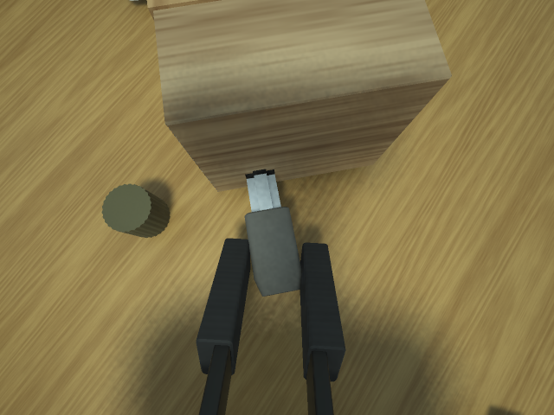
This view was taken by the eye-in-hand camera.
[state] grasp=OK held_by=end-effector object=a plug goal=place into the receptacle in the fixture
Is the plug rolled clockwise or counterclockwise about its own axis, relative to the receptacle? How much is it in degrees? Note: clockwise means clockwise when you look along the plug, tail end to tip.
0°
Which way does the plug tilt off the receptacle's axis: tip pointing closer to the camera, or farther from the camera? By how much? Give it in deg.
Farther, 5°
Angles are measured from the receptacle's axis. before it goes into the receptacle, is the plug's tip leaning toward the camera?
no
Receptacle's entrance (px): (260, 174)
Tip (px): (261, 179)
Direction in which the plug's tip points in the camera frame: [-0.18, -0.93, 0.31]
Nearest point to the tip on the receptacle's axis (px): (260, 178)
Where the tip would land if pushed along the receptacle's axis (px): (260, 175)
